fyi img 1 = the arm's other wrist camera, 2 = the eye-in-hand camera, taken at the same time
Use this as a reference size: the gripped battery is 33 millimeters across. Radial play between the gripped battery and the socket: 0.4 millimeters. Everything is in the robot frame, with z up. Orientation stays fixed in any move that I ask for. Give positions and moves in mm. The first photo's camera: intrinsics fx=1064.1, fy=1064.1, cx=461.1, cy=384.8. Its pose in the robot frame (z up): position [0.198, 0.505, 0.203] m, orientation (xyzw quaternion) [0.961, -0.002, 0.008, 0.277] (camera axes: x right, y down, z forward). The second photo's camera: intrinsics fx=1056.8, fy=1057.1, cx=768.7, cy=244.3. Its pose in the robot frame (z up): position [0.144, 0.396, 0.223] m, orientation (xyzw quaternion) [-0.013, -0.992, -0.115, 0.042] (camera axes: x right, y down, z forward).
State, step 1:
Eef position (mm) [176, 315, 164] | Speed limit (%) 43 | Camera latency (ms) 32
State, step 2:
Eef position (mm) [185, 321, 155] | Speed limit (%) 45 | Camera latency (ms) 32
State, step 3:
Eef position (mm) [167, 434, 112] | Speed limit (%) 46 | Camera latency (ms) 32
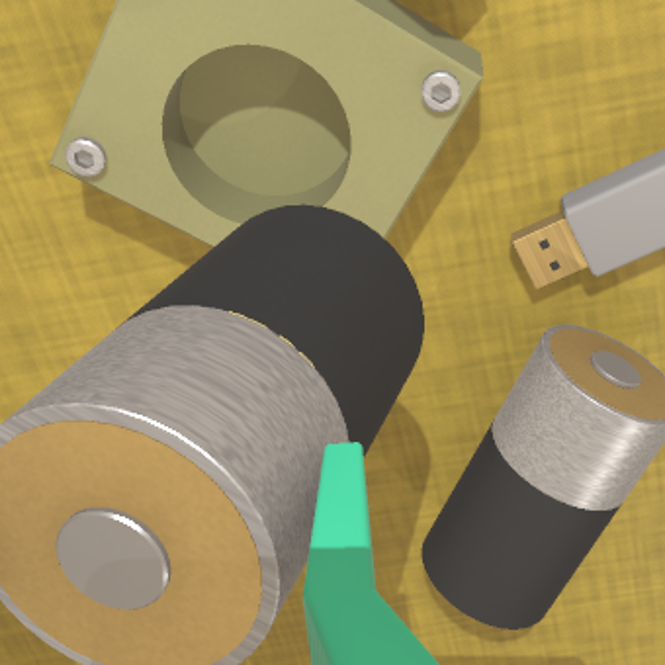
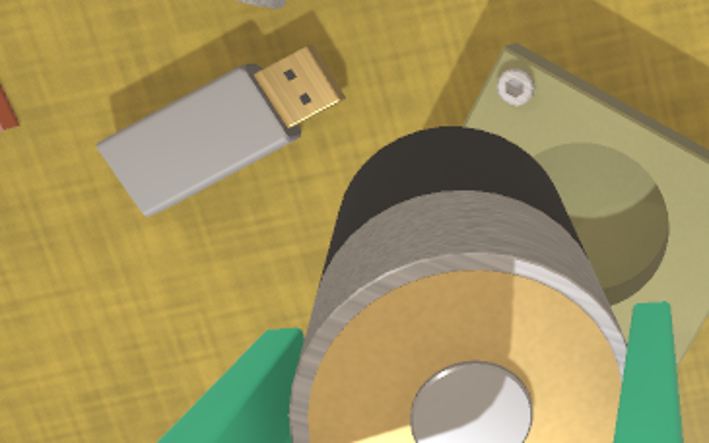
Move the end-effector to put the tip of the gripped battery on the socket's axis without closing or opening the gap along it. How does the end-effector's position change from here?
[-15, 10, 0]
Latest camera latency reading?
32 ms
